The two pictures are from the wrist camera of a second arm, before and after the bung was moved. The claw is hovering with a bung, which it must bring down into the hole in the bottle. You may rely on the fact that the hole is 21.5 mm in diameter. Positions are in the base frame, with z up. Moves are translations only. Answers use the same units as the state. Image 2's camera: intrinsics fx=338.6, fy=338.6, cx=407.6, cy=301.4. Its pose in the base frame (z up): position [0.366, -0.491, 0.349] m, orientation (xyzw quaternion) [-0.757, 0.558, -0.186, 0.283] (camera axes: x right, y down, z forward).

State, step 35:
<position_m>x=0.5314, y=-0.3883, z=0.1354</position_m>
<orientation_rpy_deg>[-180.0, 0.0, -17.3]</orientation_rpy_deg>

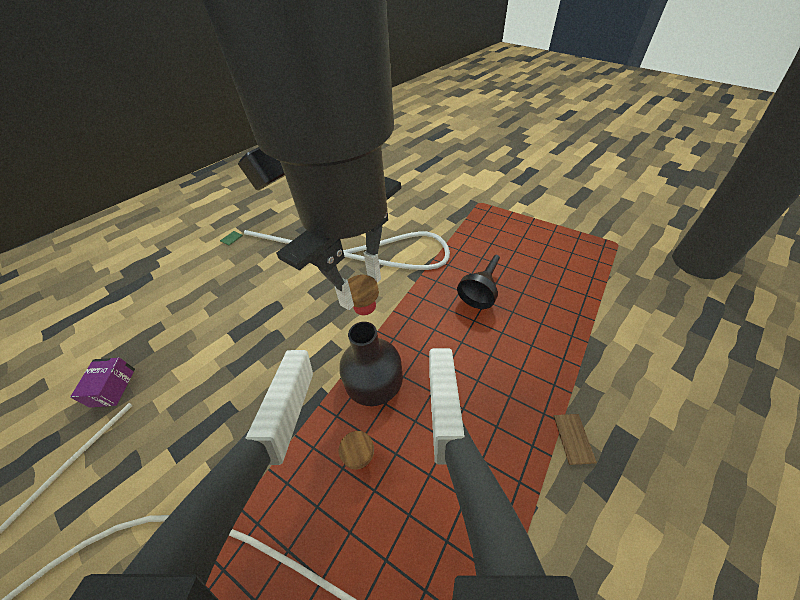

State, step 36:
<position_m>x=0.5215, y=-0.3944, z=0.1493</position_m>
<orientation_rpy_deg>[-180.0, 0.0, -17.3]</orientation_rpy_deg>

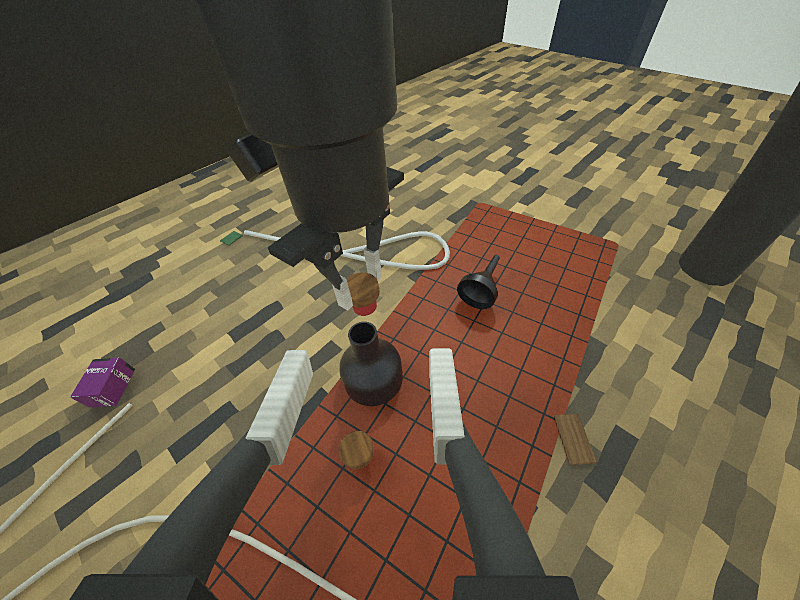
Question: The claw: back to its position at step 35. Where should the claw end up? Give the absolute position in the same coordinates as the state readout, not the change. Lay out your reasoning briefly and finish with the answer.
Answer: Now at x=0.5215, y=-0.3944, z=0.1493
Move by x=0.0099, y=0.0061, z=-0.0139
x: 0.5215 + 0.0099 = 0.5314
y: -0.3944 + 0.0061 = -0.3883
z: 0.1493 - 0.0139 = 0.1354
Final answer: x=0.5314, y=-0.3883, z=0.1354
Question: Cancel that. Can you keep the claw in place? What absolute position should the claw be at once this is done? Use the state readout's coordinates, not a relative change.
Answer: x=0.5215, y=-0.3944, z=0.1493
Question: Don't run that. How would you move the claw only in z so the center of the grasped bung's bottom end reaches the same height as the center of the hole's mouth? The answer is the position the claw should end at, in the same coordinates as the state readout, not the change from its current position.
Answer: x=0.5215, y=-0.3944, z=0.1278
